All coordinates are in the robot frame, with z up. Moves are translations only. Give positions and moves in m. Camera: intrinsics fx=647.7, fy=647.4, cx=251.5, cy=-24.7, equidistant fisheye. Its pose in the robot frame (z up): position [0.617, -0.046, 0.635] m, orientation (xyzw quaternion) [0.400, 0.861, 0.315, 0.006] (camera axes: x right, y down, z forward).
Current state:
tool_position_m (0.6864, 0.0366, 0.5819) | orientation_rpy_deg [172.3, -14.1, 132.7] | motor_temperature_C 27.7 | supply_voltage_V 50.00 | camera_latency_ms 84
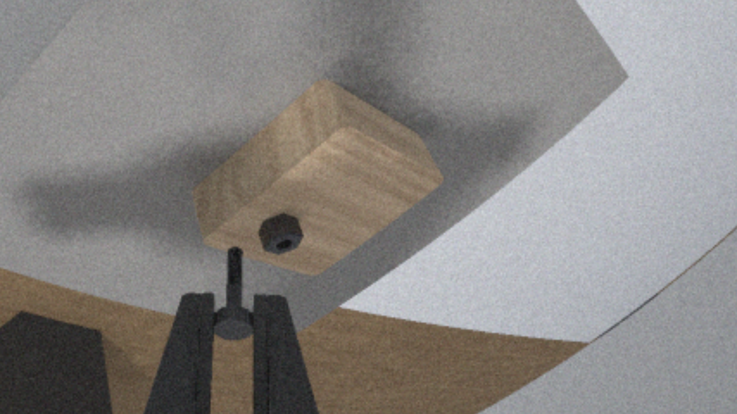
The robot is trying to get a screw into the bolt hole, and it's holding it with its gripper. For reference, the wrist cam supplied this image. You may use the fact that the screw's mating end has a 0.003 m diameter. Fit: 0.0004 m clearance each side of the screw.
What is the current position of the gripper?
(0.6864, 0.0366, 0.5819)
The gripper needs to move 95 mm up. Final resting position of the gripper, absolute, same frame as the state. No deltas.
(0.6864, 0.0366, 0.6769)
